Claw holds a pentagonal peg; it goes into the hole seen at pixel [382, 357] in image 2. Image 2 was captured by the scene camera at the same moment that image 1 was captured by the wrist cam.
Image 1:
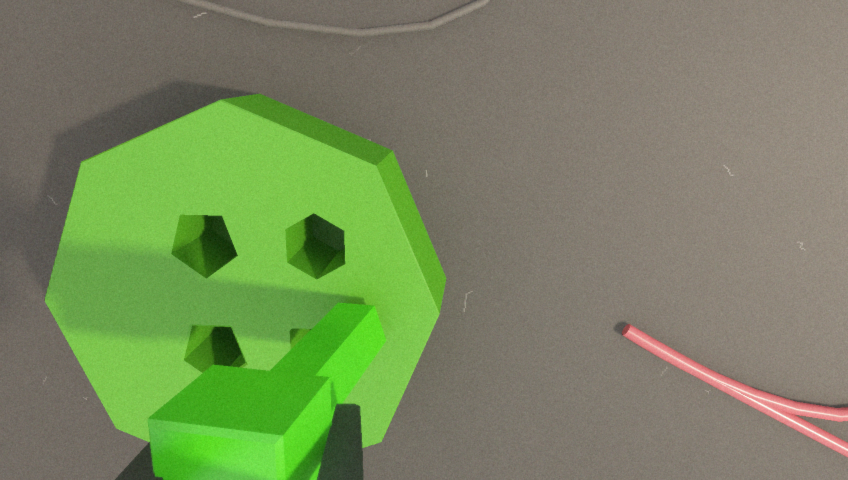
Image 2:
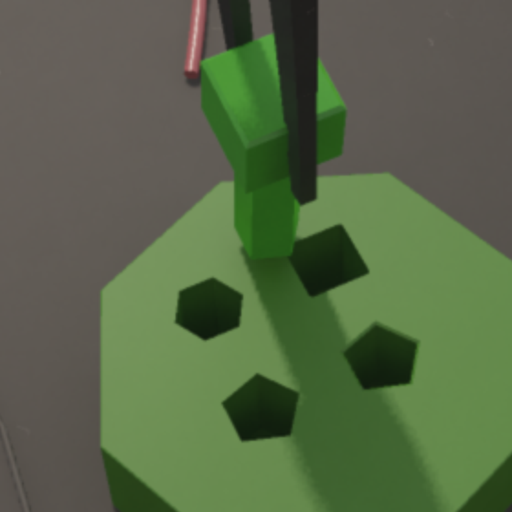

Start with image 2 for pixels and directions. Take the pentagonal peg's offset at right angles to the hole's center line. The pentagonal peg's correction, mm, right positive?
26.6 mm
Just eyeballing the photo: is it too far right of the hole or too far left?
It's too far left.
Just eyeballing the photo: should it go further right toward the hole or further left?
It should go further right.
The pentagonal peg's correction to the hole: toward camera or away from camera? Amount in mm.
Toward camera, 33.4 mm.
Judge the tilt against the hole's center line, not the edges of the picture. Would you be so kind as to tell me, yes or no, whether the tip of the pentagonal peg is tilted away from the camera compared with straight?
Yes
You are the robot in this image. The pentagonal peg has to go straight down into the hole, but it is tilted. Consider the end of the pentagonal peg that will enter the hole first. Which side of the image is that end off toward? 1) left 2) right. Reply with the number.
1
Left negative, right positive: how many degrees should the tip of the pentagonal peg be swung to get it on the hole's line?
3°
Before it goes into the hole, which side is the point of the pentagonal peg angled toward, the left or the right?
It's angled toward the left.
